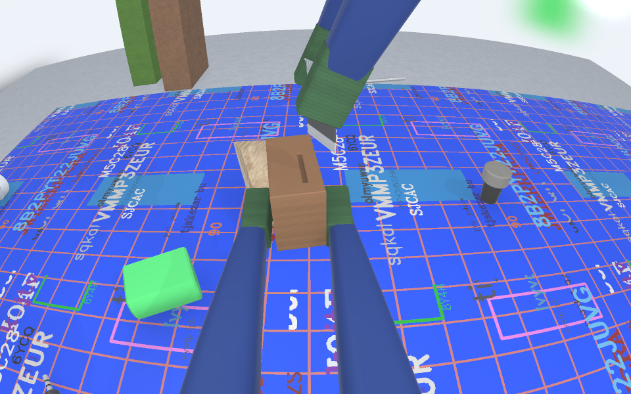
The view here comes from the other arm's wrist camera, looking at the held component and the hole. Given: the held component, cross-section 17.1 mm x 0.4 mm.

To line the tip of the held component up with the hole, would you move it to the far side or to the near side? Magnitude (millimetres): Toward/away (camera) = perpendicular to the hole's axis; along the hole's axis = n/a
far side, 0.4 mm

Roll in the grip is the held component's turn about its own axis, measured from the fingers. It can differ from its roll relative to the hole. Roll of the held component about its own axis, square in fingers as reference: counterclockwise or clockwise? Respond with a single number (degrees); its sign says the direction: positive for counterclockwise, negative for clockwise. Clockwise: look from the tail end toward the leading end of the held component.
28

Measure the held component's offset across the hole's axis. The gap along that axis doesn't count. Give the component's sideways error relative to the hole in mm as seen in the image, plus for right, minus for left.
+6.9 mm

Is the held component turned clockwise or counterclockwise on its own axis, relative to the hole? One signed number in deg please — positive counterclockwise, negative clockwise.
23

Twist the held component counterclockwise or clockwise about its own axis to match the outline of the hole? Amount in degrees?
clockwise, 23 degrees

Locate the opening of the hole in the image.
[302, 167]

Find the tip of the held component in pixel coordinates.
[321, 142]

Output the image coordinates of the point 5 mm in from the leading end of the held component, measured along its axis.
[320, 129]

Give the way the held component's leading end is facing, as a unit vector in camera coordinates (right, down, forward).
[0.04, 0.77, 0.64]

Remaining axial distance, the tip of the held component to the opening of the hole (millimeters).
10.4 mm

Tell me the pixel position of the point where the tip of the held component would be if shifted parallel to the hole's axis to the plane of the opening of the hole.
[321, 167]

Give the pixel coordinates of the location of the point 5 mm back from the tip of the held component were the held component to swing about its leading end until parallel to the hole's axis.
[320, 129]

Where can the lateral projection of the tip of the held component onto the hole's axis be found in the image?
[301, 142]
